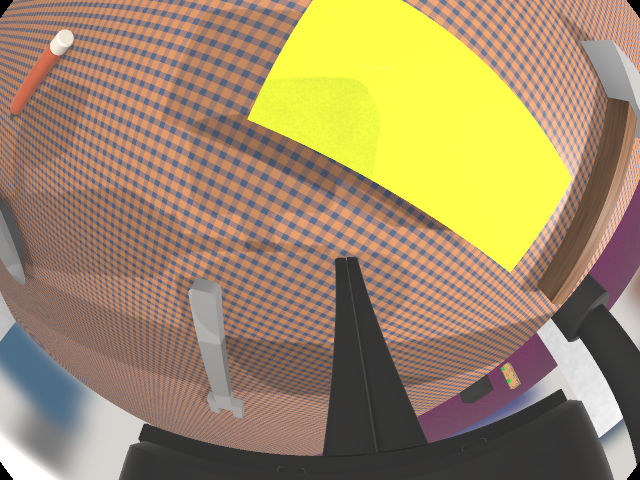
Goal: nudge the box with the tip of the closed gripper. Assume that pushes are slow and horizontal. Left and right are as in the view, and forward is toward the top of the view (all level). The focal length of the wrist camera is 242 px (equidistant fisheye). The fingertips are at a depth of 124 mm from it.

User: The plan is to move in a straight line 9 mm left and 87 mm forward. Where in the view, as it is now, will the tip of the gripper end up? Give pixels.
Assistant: [331, 76]

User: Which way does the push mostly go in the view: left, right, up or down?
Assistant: up

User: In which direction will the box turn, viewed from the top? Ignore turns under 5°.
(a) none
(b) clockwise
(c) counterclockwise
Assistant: b

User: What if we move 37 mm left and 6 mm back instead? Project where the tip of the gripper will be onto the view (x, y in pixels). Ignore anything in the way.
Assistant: [275, 268]
